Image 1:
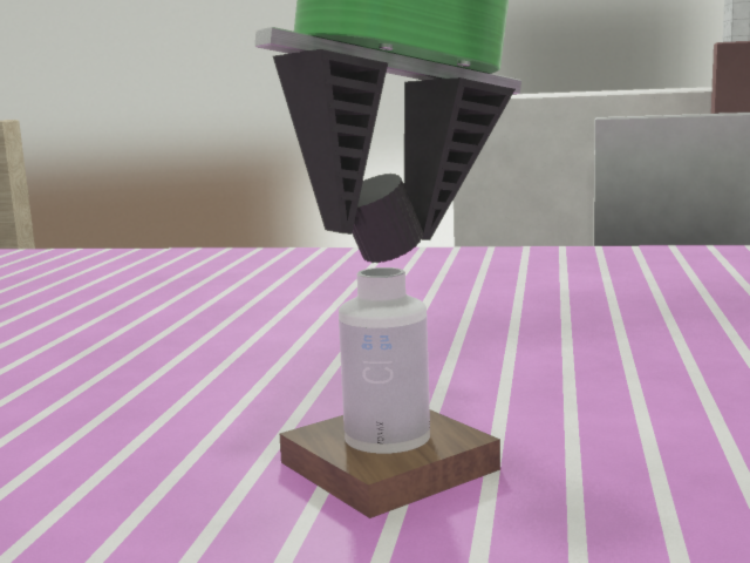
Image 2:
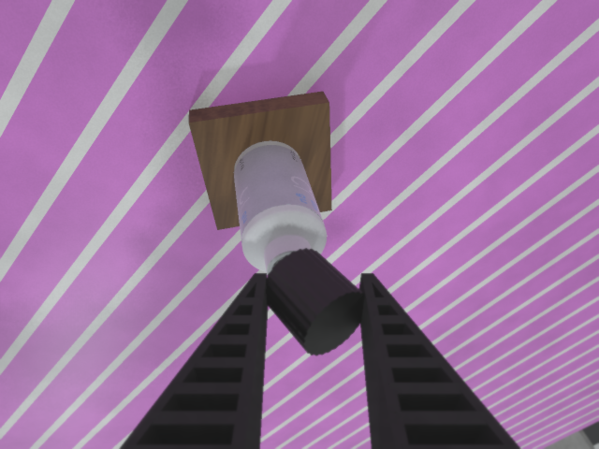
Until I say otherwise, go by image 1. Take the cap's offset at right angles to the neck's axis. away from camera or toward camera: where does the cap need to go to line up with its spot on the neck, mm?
away from camera, 5.9 mm

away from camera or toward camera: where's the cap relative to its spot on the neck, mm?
toward camera, 5.9 mm

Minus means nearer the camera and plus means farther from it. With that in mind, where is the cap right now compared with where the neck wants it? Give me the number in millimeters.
-5.9 mm

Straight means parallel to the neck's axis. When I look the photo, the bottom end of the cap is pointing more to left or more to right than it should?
right

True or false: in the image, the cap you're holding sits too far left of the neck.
False

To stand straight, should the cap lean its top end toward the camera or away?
away
